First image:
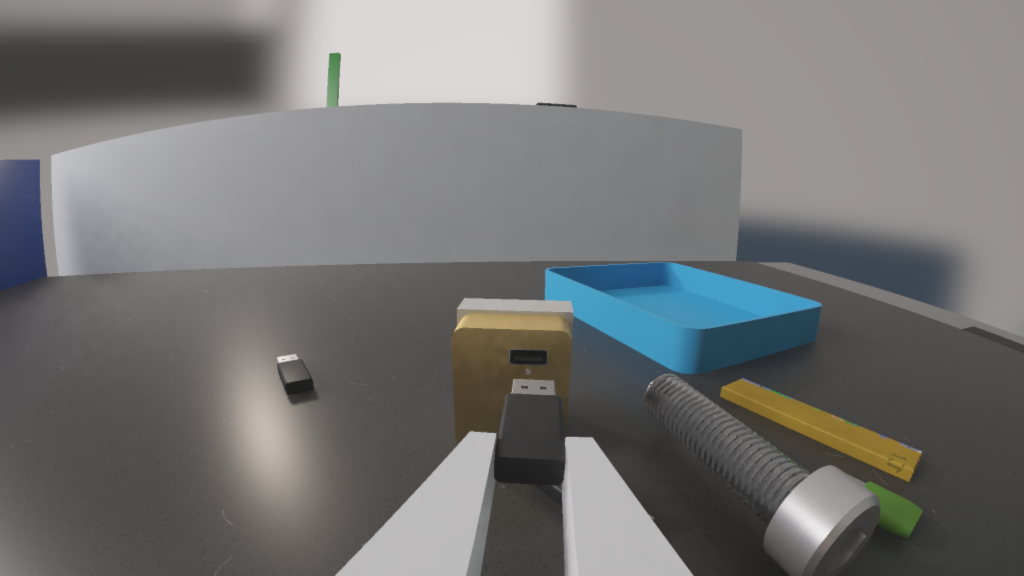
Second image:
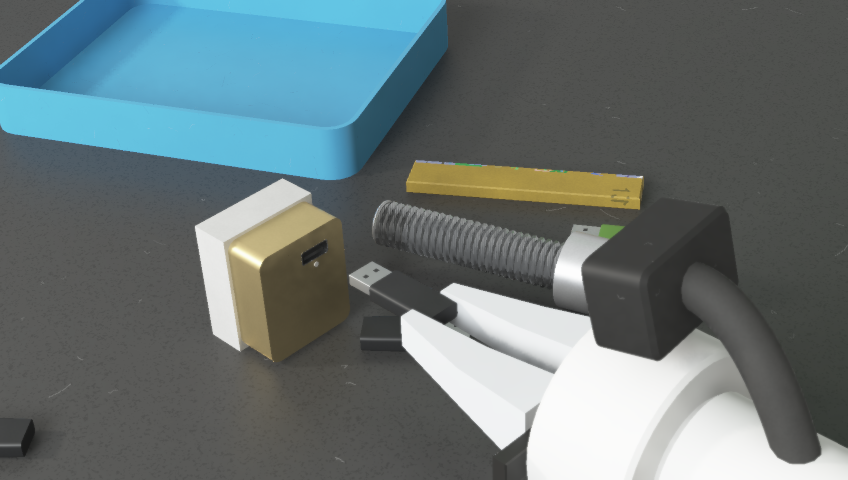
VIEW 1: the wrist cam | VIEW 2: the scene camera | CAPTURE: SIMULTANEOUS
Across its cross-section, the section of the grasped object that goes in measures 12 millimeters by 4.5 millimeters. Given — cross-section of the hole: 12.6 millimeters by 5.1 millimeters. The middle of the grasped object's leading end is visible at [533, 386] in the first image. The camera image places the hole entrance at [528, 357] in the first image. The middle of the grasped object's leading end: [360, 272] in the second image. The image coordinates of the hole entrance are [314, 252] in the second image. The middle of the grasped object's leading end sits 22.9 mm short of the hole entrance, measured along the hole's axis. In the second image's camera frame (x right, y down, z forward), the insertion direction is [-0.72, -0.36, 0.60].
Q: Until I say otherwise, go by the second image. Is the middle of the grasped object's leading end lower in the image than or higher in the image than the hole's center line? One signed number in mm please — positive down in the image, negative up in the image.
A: -1.7
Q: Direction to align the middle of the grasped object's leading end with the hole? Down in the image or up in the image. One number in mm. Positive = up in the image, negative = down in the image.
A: -1.7
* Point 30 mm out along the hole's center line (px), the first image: [524, 396]
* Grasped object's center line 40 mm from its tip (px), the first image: [529, 465]
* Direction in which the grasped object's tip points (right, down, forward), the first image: [0.06, -0.22, 0.97]
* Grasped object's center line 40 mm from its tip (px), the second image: [438, 315]
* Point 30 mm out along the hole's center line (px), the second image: [369, 282]
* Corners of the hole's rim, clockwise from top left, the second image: [301, 254], [326, 239], [327, 250], [303, 265]
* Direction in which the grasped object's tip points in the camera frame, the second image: [-0.72, -0.36, 0.60]
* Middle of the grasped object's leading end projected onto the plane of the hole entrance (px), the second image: [319, 249]
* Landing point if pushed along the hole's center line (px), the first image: [535, 357]
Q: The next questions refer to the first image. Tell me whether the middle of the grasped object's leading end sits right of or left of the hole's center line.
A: Right
